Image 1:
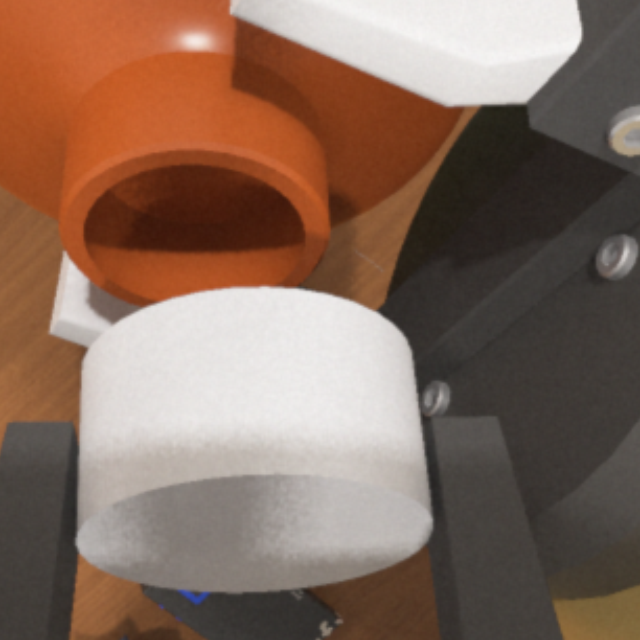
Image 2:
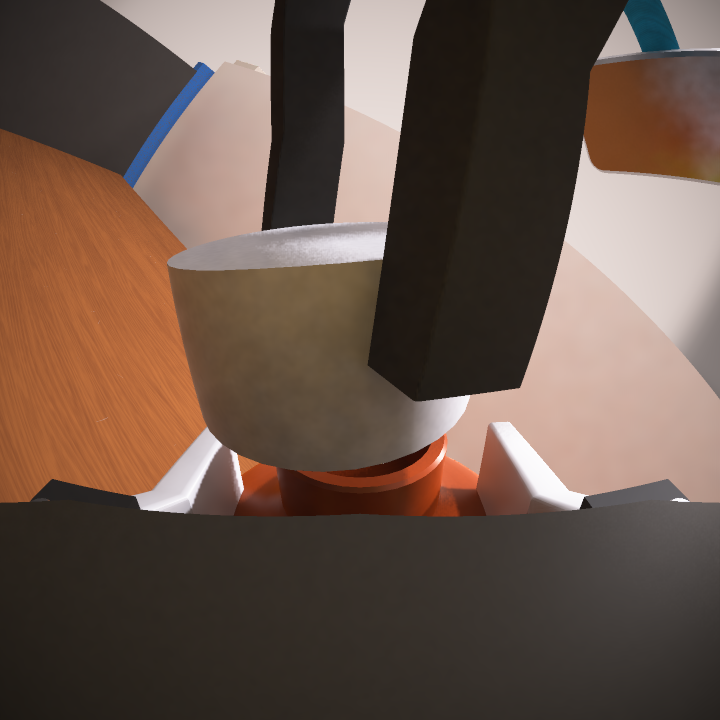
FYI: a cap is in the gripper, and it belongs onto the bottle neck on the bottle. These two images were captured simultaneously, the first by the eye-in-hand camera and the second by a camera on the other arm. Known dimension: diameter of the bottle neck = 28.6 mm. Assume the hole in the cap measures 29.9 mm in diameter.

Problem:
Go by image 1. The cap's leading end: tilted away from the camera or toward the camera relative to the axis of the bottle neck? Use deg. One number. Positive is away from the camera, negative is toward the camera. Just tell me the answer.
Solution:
-4

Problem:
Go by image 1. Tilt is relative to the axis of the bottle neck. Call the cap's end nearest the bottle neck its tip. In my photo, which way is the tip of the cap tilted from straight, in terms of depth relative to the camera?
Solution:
Toward the camera

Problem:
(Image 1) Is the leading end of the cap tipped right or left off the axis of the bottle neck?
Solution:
left

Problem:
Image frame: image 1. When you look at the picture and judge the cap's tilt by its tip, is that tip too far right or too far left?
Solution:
The tip is too far left.

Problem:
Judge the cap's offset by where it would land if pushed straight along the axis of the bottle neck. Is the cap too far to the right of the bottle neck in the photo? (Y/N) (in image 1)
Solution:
Y

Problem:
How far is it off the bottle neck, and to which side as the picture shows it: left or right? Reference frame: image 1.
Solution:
5.6 mm to the right

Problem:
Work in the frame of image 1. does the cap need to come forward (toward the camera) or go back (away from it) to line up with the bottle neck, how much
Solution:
forward, 6.2 mm
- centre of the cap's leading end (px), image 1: (247, 374)
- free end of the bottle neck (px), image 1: (194, 241)
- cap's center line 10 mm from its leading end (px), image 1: (251, 462)
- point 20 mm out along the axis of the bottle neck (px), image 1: (191, 405)
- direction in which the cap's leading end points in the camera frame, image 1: [-0.04, -0.89, 0.45]
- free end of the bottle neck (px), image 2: (359, 430)
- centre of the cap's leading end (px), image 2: (334, 381)
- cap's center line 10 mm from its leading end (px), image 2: (328, 306)
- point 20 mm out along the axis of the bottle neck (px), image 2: (359, 310)
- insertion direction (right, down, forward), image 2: [0.00, 0.92, 0.38]
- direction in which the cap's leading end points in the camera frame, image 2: [0.04, 0.90, 0.44]
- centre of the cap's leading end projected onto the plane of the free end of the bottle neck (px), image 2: (337, 459)
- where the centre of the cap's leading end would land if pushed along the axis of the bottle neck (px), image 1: (246, 277)
